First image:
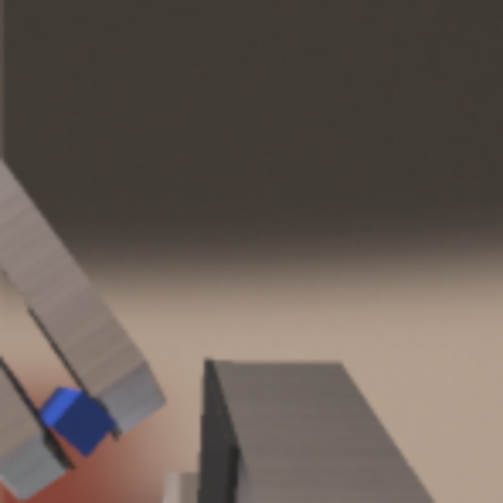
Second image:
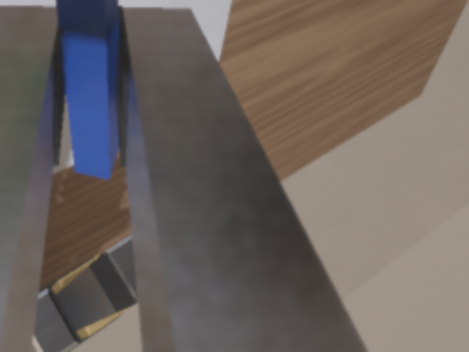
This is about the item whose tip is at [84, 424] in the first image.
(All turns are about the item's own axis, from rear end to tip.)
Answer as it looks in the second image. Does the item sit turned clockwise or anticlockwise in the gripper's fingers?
clockwise

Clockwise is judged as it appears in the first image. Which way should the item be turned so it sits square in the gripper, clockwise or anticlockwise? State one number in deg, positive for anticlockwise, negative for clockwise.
-15
